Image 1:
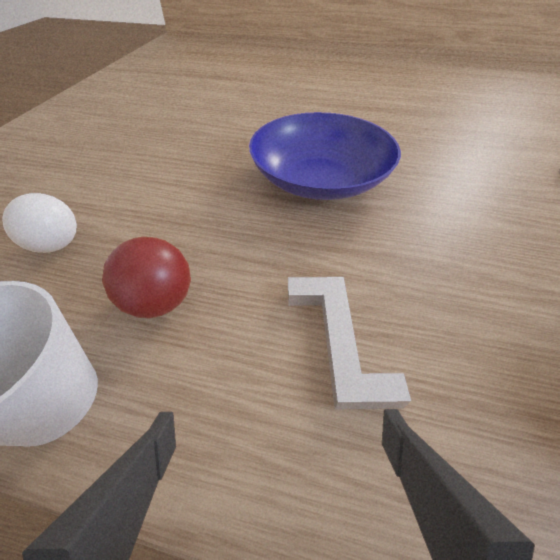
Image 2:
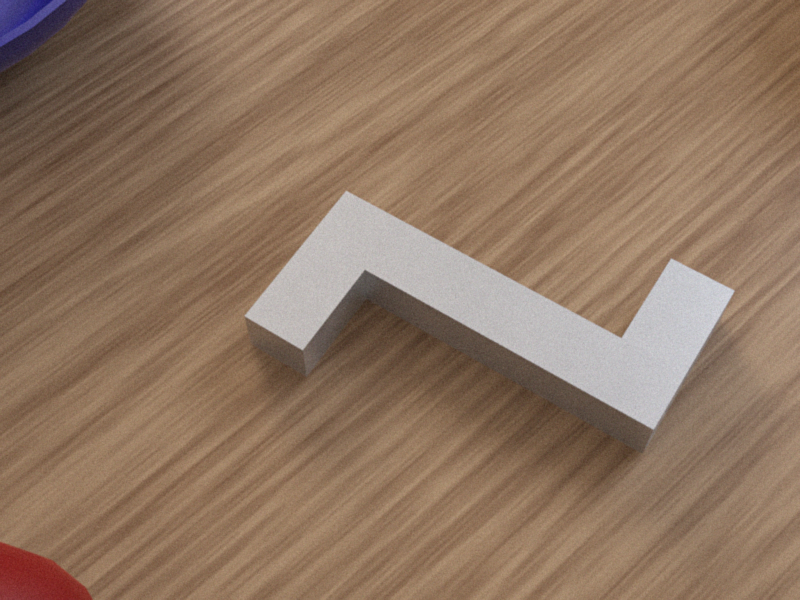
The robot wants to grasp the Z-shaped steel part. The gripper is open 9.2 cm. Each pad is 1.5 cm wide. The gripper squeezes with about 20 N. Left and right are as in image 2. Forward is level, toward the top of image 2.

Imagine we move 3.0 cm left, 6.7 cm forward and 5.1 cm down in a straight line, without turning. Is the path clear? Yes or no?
Yes
